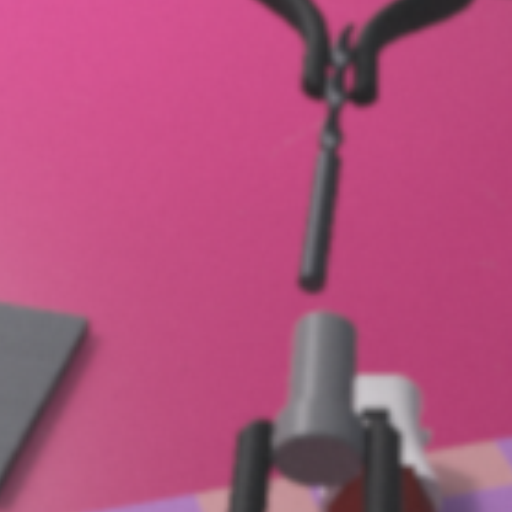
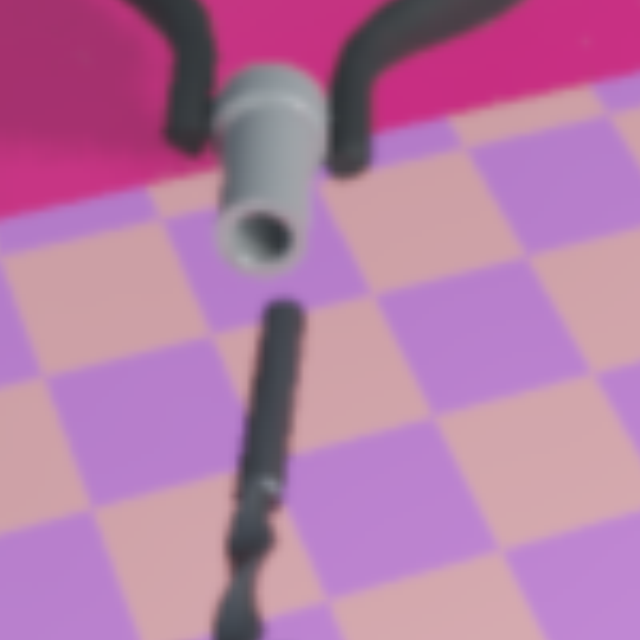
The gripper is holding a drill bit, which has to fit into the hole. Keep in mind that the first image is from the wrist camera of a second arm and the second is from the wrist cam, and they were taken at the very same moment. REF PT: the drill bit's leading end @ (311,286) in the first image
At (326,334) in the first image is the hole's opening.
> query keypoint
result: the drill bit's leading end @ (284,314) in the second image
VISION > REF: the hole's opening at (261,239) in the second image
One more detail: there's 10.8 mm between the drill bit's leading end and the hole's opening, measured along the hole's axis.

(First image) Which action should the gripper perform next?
Tilt the drill bit's tail end 3° left and 4° farther from the camera, pivoting on its leading end. Move the drill bit 2.8 mm right and 1.1 mm closer to the camera. Then push it straight in.

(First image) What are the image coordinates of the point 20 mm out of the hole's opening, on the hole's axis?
(332,243)

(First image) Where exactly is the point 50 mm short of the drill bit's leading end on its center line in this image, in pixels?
(339,82)

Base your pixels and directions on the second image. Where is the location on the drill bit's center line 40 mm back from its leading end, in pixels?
(246,581)

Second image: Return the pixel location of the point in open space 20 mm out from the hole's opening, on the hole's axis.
(251,362)

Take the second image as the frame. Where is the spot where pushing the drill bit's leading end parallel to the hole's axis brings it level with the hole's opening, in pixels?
(288,249)

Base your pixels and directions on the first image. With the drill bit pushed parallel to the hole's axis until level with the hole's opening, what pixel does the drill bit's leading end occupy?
(307,337)

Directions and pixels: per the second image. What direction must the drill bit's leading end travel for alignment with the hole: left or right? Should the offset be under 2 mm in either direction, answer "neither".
left
